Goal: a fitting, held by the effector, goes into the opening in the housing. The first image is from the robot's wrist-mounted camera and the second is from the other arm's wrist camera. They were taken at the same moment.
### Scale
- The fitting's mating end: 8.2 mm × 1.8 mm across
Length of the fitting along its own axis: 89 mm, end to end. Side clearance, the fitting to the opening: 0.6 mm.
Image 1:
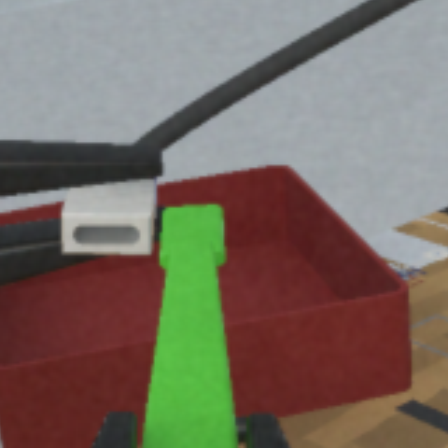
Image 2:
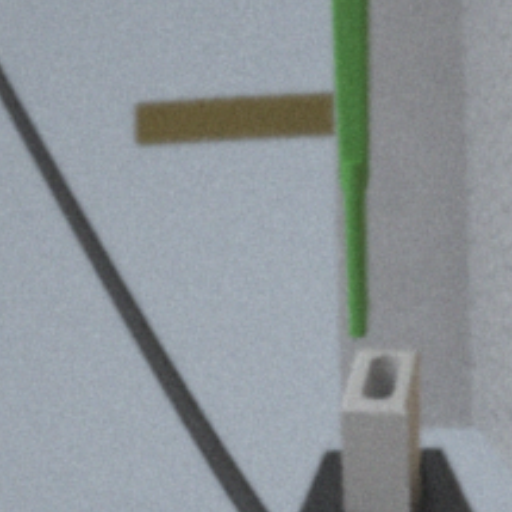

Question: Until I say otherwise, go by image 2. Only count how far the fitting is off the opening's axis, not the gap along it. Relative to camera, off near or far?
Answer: Far
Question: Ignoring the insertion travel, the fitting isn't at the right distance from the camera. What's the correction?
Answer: Bring it closer to the camera.
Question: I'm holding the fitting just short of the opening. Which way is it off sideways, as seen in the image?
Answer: Left.
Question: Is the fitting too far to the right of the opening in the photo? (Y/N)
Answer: N
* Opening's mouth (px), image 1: (106, 235)
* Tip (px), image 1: (192, 211)
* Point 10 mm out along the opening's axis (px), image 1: (101, 262)
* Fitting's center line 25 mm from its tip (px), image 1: (192, 282)
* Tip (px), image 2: (359, 323)
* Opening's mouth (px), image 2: (381, 376)
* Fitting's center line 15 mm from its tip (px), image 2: (355, 181)
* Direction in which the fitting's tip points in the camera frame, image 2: [0.00, 0.85, 0.53]
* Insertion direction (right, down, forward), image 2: [0.00, 0.85, 0.53]
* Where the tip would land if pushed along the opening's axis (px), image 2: (359, 324)
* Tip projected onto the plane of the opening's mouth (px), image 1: (192, 211)
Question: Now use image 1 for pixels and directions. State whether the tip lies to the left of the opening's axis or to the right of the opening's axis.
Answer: Right
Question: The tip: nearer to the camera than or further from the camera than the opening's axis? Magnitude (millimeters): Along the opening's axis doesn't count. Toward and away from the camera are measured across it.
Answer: 5 mm nearer
